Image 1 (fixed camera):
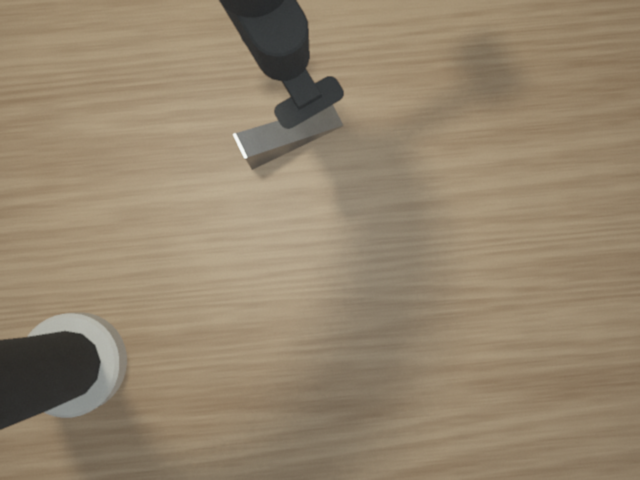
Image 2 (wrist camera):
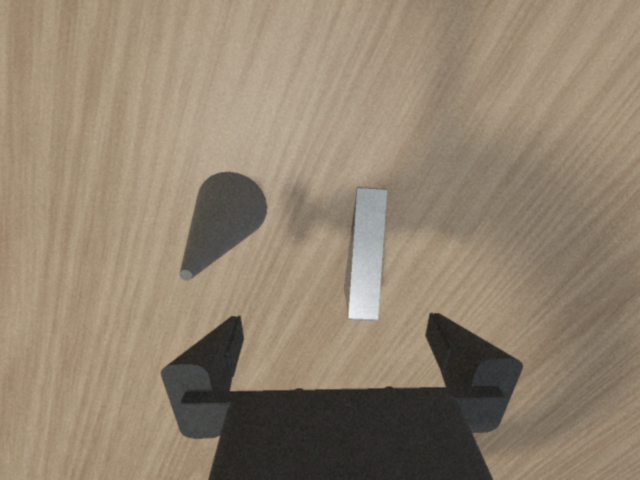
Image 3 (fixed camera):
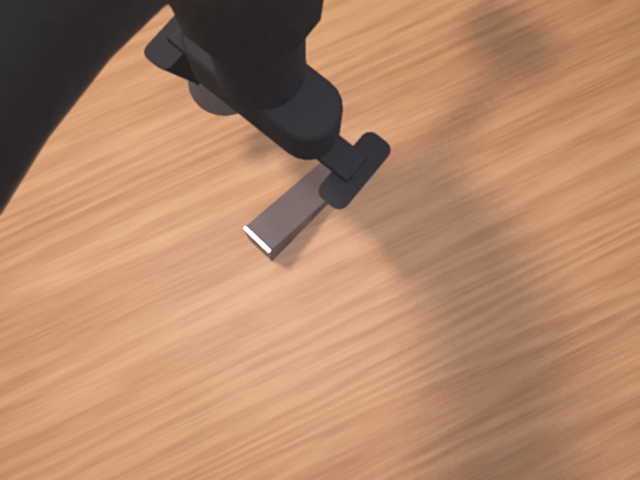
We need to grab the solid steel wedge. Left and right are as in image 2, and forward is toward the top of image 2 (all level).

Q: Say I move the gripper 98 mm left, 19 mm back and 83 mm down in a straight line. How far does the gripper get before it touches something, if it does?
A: All the way
